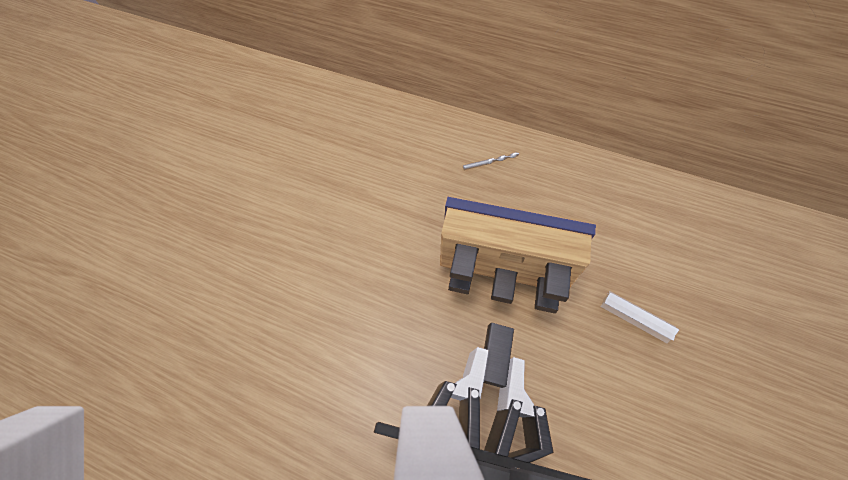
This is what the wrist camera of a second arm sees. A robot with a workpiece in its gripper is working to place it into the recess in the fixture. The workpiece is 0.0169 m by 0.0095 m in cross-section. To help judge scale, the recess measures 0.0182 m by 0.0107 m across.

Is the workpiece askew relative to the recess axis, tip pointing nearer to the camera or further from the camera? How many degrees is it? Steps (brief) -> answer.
If it were straight, the workpiece would be seen about 72° from end-on
It's seen about 72° from end-on
Its tail end leans 72 - 72 = 0°
=> 0 deg
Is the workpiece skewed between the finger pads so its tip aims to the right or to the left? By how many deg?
0 deg
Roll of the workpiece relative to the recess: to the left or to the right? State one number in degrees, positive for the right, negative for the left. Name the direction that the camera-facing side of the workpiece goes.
10
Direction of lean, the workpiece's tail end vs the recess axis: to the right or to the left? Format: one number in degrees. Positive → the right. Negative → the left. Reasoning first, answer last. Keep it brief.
Tip at (500, 327)
30 mm back along its center line: (494, 370)
If it were straight, that would be at (494, 370)
The difference has a component of 0.0 px to the left
At about 1.56 px/mm, that's 0.0 / 1.56 = 0.0 mm
Its tail end leans asin(0.0 / 30) = 0° that way
=> 0
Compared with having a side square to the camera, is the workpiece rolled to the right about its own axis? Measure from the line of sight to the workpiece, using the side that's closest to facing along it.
yes
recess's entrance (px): (512, 257)
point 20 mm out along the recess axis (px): (508, 281)
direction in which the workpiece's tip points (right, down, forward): [0.23, -0.86, 0.46]
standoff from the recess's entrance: 54.8 mm
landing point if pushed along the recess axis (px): (511, 257)
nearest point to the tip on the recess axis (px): (501, 327)
